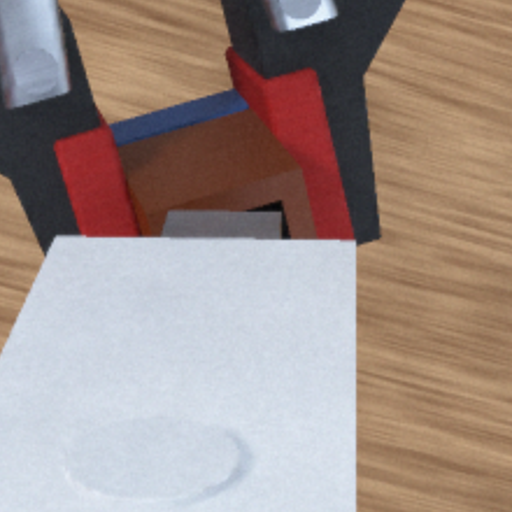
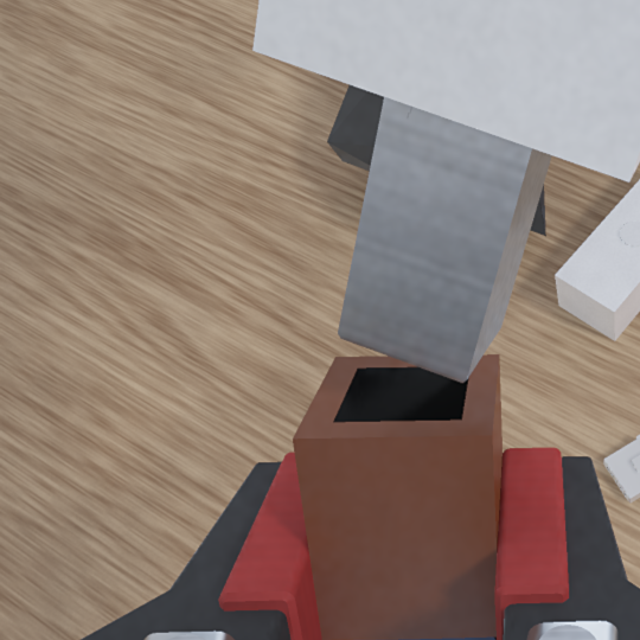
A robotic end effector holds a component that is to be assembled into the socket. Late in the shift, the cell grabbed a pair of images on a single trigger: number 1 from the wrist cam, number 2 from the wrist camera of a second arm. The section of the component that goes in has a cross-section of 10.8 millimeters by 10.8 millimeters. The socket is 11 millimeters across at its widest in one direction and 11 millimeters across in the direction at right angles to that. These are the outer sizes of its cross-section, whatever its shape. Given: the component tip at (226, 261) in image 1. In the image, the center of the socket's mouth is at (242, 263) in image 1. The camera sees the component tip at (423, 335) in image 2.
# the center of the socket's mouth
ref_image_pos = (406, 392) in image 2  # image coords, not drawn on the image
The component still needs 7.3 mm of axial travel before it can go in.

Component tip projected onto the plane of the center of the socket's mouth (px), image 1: (210, 235)
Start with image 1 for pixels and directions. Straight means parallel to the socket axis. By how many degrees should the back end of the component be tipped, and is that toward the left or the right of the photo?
17°, toward the right.
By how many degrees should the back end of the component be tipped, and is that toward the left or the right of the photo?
17°, toward the right.
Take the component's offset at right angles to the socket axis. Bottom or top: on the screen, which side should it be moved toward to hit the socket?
bottom
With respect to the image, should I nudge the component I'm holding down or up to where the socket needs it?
down
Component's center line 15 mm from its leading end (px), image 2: (465, 166)
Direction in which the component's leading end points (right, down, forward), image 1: [-0.02, -0.43, 0.90]
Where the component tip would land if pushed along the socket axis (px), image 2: (429, 412)
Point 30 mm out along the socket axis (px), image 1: (322, 387)
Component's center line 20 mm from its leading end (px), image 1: (209, 347)
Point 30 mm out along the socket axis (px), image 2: (377, 45)
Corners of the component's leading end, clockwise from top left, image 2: (340, 338), (389, 294), (496, 333), (462, 382)
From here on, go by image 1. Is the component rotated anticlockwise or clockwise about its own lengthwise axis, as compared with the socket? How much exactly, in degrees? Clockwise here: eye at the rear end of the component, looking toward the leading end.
Clockwise, 12 deg
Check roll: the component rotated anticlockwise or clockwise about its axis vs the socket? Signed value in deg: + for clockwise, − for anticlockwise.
12
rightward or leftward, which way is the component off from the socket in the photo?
leftward
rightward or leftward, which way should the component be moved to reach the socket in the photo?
rightward
